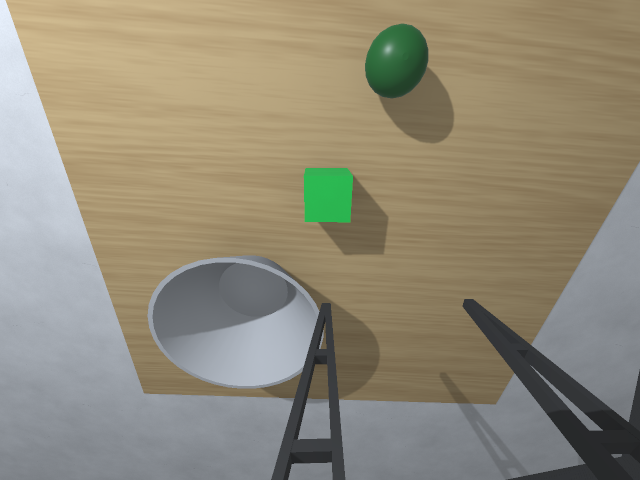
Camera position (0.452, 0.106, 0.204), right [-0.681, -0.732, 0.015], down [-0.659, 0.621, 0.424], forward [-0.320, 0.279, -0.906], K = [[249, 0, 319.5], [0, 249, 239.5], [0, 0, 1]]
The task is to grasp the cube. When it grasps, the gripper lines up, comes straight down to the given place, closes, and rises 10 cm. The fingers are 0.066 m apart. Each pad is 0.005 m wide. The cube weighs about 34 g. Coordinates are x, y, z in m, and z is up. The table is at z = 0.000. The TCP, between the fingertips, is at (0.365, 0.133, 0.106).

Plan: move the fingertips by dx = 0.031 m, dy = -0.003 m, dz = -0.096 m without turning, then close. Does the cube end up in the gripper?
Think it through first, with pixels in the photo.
Open fingertips: (301, 201) and (383, 199)
Their height above the table: 0.010 m
Way in: clear.
The fingers overlap it by 0.024 m from their tips.
Width at the pads: 0.033 m
Once gripped, the pads press on it about 5° from head-on.
Weight: about 34 g
Center of mass: (327, 193), 0.008 m horizontally from the middle of where it's gripped
The pads can hold that.
Answer: Yes

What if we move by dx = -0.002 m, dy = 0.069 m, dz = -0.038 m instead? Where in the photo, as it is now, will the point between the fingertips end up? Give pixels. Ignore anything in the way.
(304, 324)

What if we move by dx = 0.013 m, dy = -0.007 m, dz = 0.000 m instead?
(393, 279)

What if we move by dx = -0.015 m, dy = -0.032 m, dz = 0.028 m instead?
(512, 331)

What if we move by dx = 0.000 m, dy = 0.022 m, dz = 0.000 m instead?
(361, 328)

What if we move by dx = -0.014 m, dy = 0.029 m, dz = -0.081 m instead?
(350, 269)

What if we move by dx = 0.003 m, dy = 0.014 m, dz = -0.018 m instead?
(365, 294)

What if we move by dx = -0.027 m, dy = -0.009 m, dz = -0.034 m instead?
(417, 285)
